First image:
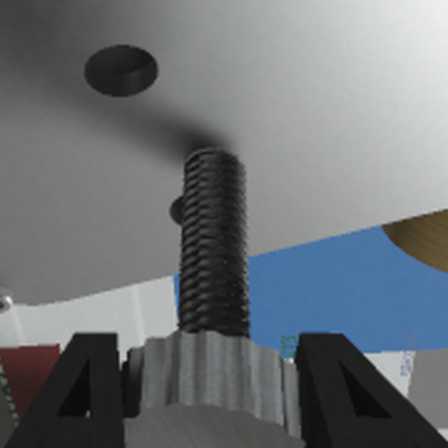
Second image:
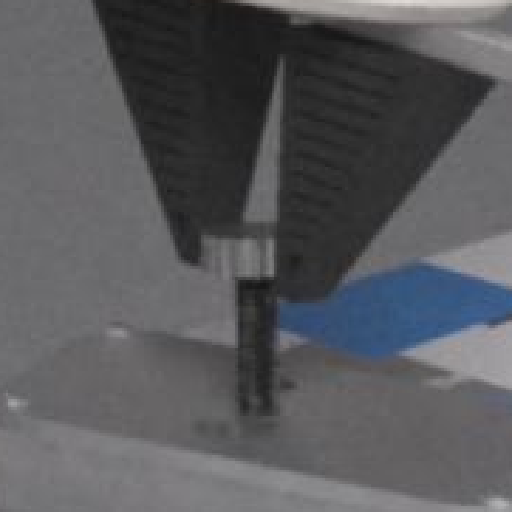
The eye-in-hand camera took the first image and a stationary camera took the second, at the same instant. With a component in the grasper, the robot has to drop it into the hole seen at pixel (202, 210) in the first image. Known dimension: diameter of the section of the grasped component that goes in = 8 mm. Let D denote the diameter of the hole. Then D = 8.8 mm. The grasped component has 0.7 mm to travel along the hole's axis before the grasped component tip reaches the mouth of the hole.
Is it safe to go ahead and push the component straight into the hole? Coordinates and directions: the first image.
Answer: No. Tilt the component's rear end 9° to the right, pivoting on its leading end. Shift the component 2.6 mm to the left and 10.1 mm away from the viewer. Then push it straight in.

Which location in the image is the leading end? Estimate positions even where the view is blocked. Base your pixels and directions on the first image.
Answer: [214, 165]

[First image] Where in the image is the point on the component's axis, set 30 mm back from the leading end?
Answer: [212, 420]

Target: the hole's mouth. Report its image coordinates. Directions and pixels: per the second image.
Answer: [214, 429]

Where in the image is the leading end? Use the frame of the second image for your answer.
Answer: [258, 415]

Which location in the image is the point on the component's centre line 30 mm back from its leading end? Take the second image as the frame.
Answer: [254, 247]

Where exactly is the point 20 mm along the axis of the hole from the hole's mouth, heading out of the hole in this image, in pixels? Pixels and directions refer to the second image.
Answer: [223, 319]

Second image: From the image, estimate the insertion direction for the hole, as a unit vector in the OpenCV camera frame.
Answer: [-0.13, 0.93, 0.34]

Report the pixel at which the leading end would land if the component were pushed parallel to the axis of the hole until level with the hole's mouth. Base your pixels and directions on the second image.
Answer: [258, 419]

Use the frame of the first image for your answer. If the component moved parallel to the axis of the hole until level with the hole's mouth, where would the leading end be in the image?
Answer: [214, 160]

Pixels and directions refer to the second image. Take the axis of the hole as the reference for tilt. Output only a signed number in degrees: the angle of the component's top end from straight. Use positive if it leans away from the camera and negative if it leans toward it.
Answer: 6
